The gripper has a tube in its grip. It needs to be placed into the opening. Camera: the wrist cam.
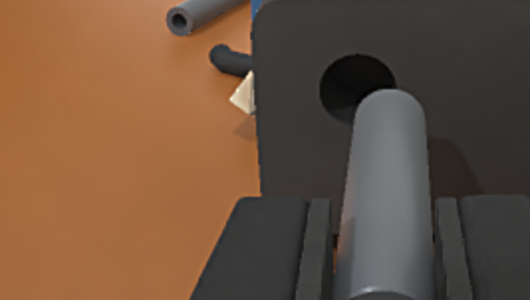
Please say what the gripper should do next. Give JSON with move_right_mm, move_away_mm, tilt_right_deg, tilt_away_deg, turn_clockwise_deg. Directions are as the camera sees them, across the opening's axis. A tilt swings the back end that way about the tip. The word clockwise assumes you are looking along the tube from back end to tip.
{"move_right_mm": -4.4, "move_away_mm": 0.4, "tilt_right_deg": 1, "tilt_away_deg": 0, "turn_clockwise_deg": 0}

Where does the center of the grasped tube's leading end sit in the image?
(389, 122)

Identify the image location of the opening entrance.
(358, 91)

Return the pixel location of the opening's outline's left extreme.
(319, 90)

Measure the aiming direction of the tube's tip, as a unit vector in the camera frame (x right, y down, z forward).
[0.03, -0.29, 0.96]

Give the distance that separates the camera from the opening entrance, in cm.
12.3 cm

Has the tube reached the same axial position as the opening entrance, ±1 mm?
no

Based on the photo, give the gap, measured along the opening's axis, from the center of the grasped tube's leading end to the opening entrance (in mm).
12.1

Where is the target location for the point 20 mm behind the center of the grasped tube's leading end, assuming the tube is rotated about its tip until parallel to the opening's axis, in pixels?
(391, 194)

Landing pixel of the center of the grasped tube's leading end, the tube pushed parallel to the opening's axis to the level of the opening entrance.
(389, 88)
